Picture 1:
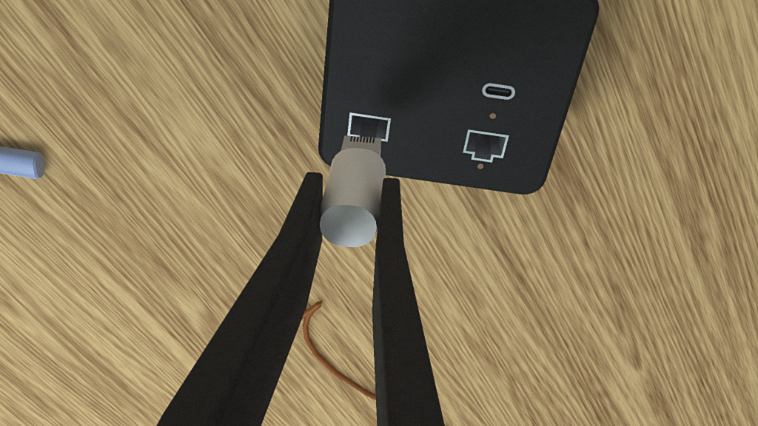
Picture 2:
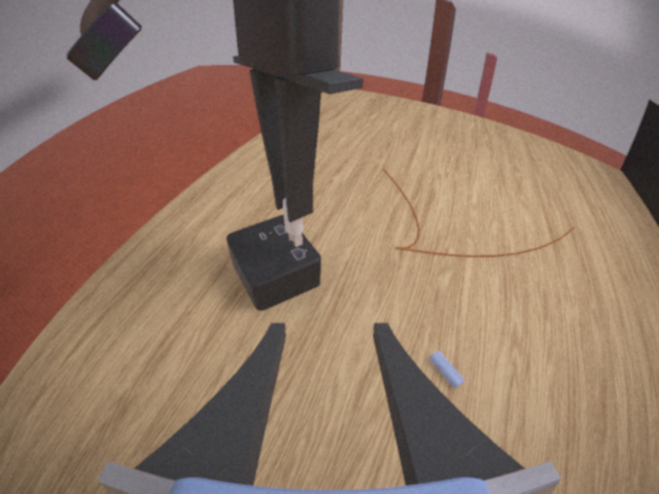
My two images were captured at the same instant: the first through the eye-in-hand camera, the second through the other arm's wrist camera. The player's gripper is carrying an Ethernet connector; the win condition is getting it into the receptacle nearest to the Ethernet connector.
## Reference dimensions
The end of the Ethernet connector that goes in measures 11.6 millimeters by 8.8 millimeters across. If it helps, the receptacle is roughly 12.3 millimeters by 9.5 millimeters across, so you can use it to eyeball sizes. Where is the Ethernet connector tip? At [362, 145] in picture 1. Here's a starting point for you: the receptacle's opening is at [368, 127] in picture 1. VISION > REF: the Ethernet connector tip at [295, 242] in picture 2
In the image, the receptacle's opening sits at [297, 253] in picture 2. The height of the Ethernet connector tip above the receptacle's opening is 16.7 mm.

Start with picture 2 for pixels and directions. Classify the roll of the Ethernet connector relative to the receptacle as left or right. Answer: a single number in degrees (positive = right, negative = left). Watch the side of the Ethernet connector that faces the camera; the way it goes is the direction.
4.2

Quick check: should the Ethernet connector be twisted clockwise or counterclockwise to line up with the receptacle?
clockwise

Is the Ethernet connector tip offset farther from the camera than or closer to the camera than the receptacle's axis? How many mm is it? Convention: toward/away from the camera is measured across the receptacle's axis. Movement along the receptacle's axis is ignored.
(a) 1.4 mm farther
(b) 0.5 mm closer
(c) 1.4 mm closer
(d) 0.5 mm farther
c

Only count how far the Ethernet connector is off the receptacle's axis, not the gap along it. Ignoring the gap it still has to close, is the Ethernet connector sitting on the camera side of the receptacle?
Yes
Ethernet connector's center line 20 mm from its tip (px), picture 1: [357, 177]
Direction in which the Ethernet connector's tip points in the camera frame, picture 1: [0.06, -0.54, 0.84]
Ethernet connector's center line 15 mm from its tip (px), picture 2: [294, 229]
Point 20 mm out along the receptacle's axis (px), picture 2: [297, 238]
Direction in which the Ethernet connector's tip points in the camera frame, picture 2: [0.00, 0.71, 0.70]
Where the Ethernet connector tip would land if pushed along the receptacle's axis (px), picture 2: [296, 255]
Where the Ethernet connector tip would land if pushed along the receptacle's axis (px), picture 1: [367, 122]
